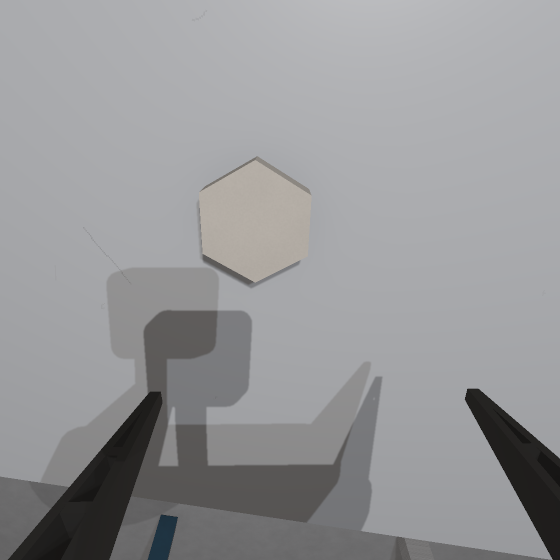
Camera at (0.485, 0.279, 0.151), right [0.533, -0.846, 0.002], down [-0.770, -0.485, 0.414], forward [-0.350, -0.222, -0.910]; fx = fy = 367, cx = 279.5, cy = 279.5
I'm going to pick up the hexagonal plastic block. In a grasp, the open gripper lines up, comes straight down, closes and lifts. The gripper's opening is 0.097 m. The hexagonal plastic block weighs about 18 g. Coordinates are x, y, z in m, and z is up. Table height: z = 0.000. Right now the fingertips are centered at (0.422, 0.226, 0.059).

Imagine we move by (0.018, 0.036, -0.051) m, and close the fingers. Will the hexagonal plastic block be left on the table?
No.

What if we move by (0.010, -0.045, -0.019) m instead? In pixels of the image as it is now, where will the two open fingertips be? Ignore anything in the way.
(295, 393) and (549, 391)

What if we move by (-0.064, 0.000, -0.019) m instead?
(112, 463) and (338, 461)
